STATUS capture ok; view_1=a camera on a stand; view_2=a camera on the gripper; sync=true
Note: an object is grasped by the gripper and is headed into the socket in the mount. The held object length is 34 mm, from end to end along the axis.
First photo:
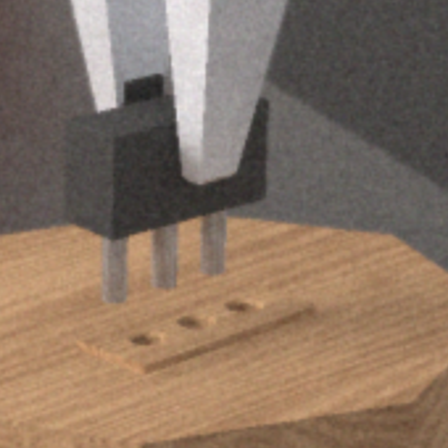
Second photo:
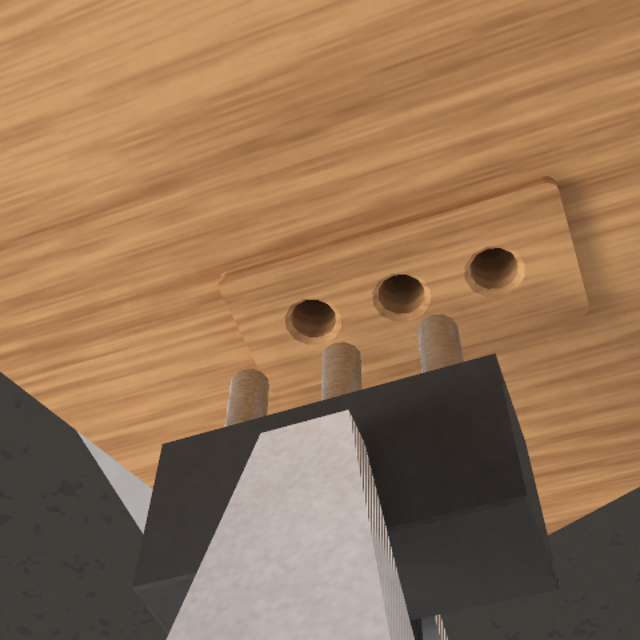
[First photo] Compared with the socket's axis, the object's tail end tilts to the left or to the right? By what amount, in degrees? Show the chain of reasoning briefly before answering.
Leading end at [163, 284]
30 mm back along its center line: [167, 129]
If it were straight, that would be at [155, 128]
The difference has a component of 11.6 px to the right
At about 5.62 px/mm, that's 11.6 / 5.62 = 2.1 mm
Its tail end leans asin(2.1 / 30) = 4° that way, so its leading end points to the left
=> 4° right

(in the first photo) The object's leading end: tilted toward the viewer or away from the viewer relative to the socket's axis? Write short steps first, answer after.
If it were straight, the object would be seen about 70° from end-on
It's seen about 69° from end-on
Its tail end leans 70 - 69 = 1° toward the viewer, so its leading end points away from the viewer
=> Away

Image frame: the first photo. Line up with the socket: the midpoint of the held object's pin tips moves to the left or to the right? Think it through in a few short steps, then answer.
Leading end at [163, 284], socket at [196, 321]
Gap along the axis ≈ 9.4 mm
Pushed straight in, it lands at [166, 332]
Its miss has a component of 30.6 px to the left
Scale that way ≈ 5.48 px/mm
Offset = 30.6 / 5.48 = 5.6 mm
=> Right

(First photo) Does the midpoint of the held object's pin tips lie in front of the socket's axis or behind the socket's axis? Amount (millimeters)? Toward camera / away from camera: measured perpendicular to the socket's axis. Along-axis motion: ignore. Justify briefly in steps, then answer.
The first photo: leading end at [163, 284], socket at [196, 321]
The second photo: leading end at [341, 357], socket at [401, 297]
Let g be the gap along the axis, d the offset away from the first photo's camera, and s the offset to the right in the first photo
s ≈ -5.6 mm
In the first photo it looks 6.9 mm out along the axis: 0.94 g + 0.35 d = 6.9
In the second photo it looks 7.1 mm out along the axis: 0.53 g - 0.77 d + 0.35 s = 7.1
Solving: g = 9.3 mm, d = -5.3 mm
=> 5.3 mm in front
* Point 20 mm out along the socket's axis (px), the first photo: [191, 219]
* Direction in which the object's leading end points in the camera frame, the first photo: [0.03, 0.96, 0.27]
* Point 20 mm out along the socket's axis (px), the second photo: [402, 395]
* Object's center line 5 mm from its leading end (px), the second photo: [341, 384]
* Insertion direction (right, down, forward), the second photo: [0.09, -0.54, 0.83]
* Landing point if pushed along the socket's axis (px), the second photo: [344, 315]

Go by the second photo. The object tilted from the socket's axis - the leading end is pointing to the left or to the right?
Left

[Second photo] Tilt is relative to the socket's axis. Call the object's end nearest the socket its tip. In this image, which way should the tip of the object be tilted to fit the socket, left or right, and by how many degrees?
Right, 3 degrees
